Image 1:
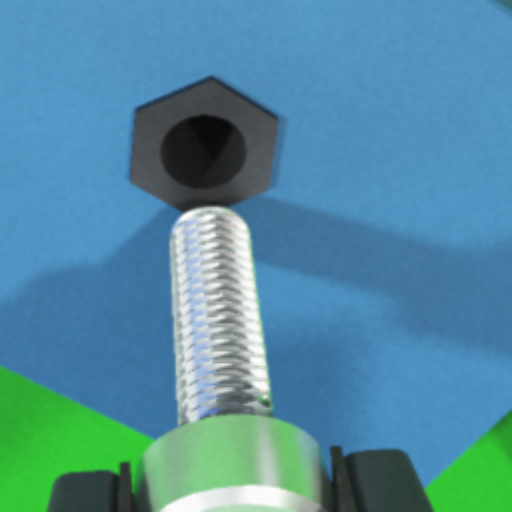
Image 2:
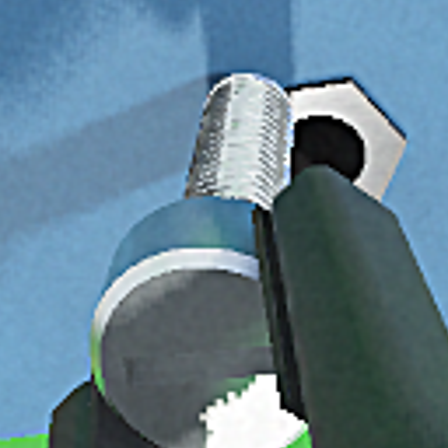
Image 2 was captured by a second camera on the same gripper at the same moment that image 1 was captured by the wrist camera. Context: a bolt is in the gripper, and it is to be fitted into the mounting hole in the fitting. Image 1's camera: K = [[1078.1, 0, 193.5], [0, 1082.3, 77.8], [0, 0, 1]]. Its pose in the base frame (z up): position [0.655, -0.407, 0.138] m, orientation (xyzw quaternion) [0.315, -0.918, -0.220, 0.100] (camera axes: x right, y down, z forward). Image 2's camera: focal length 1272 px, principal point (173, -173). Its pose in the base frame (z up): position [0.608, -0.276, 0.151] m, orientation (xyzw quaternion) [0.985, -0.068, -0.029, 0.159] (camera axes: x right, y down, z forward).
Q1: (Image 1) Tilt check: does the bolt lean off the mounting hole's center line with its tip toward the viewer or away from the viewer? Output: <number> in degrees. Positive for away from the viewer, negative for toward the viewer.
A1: -7

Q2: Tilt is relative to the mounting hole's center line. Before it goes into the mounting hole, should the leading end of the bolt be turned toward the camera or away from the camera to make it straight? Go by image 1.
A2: away

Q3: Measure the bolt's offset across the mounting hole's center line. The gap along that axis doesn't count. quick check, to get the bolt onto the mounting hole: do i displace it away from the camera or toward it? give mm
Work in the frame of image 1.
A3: toward the camera, 10.4 mm

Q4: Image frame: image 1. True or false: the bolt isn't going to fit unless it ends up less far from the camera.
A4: True

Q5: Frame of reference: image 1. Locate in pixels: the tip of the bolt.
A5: (209, 234)

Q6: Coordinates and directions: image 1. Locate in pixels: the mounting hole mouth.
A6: (203, 152)

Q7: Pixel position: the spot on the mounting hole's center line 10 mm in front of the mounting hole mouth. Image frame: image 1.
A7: (208, 199)

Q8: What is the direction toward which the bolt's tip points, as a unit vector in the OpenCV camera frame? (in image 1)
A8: [-0.05, -0.57, 0.82]

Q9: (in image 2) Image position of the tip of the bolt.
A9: (249, 113)

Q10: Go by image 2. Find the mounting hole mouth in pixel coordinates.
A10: (319, 156)

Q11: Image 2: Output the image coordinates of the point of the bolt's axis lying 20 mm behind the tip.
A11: (233, 209)

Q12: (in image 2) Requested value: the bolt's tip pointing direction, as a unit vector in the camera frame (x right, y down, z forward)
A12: [0.13, -0.24, 0.96]

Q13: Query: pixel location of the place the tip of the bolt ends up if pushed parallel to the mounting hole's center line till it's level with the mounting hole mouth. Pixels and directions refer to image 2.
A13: (248, 102)

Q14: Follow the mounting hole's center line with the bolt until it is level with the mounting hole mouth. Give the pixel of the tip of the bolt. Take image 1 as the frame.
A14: (208, 223)

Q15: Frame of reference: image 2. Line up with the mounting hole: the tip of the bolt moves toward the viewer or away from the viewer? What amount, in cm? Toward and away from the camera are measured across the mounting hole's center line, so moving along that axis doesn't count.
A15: away, 0.74 cm
